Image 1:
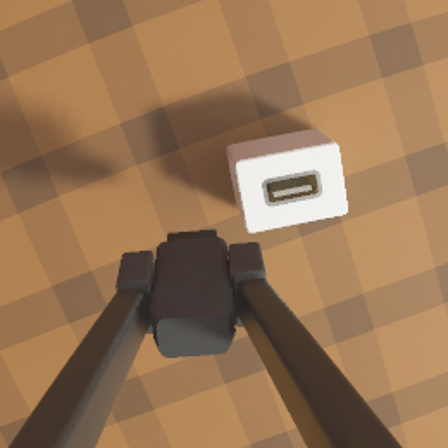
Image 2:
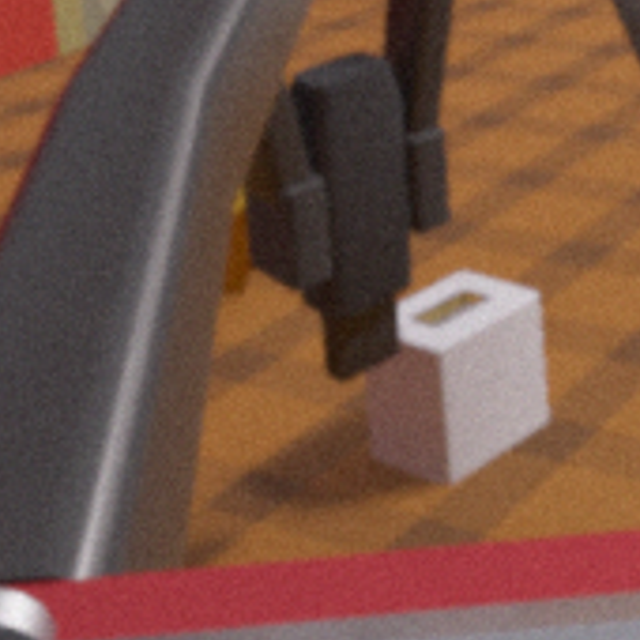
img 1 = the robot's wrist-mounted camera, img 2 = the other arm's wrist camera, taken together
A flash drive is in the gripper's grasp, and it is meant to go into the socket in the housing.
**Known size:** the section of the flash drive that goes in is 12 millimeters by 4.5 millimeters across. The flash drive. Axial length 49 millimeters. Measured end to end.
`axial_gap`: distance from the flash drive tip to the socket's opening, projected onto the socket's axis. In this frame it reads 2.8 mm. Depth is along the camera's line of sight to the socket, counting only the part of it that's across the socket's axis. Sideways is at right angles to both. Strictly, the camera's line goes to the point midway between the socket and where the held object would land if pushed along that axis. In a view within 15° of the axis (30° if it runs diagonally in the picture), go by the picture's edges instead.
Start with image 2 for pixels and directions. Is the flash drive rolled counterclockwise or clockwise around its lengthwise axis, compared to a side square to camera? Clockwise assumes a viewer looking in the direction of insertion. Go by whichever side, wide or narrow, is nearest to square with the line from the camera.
Counterclockwise
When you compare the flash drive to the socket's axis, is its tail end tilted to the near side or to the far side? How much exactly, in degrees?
5.7° to the near side
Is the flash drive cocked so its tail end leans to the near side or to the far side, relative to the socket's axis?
Near side
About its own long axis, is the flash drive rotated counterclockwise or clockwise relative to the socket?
Clockwise
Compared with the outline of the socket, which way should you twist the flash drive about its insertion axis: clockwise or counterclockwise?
Twist it counterclockwise.
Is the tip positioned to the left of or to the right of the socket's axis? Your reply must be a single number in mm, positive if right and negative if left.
-15
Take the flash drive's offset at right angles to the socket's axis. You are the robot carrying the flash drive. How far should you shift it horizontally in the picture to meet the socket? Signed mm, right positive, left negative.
+15 mm
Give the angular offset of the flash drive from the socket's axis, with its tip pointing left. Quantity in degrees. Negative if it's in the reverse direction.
0.5
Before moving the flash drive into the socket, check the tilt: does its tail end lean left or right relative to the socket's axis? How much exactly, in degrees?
0.5° right
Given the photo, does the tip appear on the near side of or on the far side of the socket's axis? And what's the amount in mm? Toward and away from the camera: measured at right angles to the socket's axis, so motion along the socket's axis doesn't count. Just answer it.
23 mm to the near side
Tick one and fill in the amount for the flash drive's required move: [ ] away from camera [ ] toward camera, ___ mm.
Away from camera, 23 mm
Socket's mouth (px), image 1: (292, 188)
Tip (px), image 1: (192, 239)
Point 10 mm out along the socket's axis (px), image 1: (299, 197)
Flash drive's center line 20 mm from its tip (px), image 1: (192, 272)
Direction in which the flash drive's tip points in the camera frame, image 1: [-0.06, -0.49, 0.87]
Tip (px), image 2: (364, 364)
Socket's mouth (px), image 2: (450, 308)
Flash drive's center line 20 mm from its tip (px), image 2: (354, 247)
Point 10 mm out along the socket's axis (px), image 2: (445, 252)
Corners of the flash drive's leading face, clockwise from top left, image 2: (324, 374), (385, 343), (403, 353), (341, 385)
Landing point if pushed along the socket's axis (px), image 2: (365, 380)
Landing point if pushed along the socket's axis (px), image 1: (192, 236)
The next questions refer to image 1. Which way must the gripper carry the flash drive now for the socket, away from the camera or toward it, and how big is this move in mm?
Toward the camera, 1 mm.
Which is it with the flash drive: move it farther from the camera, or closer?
Move it closer to the camera, 1 mm.
